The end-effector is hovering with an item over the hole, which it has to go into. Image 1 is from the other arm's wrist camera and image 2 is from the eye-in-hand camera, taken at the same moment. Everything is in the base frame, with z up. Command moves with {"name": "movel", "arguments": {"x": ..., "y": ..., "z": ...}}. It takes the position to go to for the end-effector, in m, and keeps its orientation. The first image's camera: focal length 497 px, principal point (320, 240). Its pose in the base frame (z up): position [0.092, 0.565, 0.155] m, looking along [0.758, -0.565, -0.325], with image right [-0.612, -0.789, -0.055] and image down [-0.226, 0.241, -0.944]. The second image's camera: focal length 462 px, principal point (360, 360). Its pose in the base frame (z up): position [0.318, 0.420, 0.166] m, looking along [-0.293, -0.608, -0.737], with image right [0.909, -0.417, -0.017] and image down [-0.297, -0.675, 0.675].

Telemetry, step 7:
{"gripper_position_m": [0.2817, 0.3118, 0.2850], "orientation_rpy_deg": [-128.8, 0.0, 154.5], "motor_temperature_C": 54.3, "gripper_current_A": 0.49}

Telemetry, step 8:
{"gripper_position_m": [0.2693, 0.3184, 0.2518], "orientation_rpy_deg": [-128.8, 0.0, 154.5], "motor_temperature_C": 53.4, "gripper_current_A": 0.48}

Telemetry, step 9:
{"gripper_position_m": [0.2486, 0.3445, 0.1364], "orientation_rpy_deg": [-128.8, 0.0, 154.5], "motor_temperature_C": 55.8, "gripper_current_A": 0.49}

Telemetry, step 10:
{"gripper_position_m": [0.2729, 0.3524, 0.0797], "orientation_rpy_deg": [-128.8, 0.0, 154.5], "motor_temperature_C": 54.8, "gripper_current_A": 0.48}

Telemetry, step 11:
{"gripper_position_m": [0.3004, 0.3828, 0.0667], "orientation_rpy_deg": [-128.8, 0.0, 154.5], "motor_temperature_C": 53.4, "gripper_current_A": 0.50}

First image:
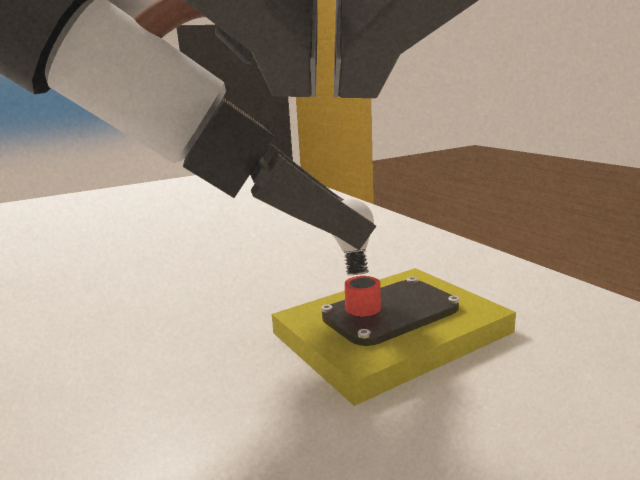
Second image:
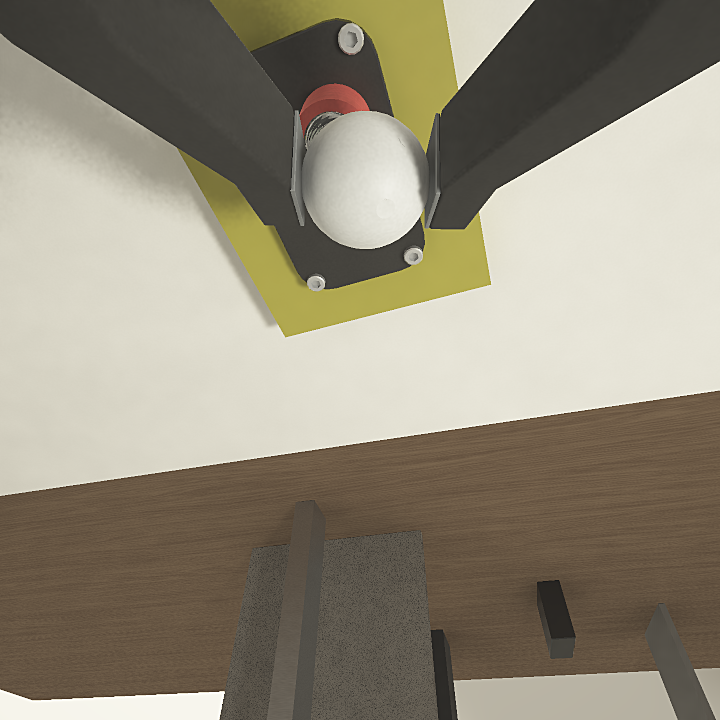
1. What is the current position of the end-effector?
[0.3004, 0.3828, 0.0667]
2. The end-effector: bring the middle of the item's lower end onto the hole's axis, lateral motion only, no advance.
{"name": "movel", "arguments": {"x": 0.2992, "y": 0.3805, "z": 0.0667}}
